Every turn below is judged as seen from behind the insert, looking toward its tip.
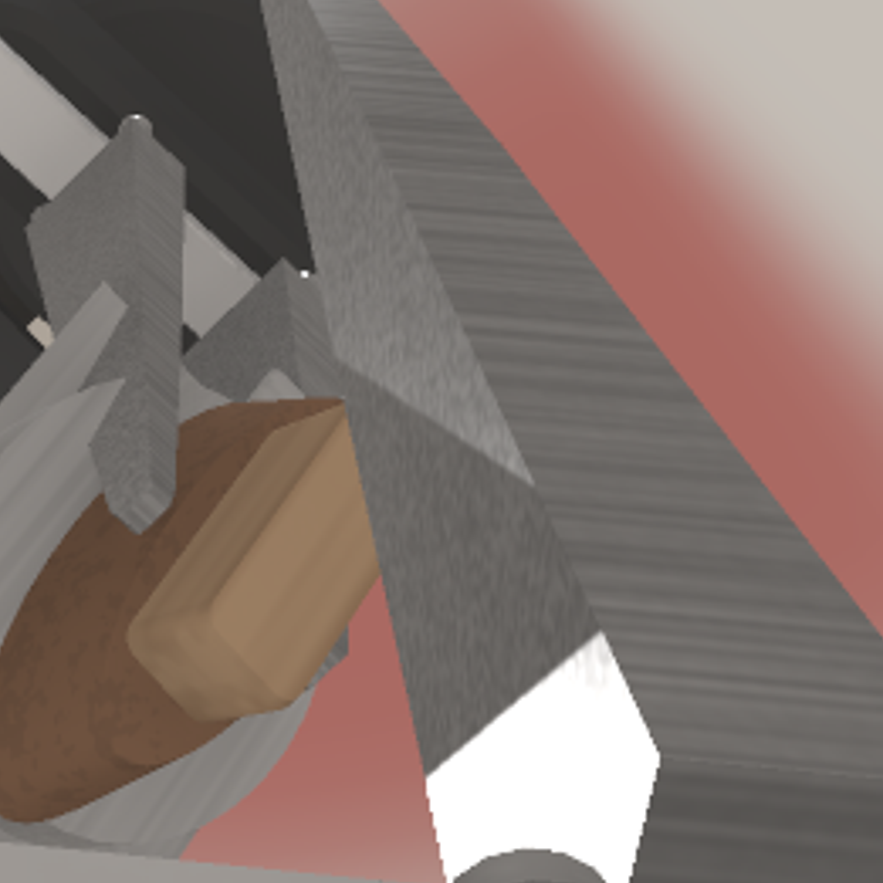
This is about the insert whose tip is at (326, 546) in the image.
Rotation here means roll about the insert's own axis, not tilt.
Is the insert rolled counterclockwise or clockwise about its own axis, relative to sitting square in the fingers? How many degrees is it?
Counterclockwise, 5 degrees
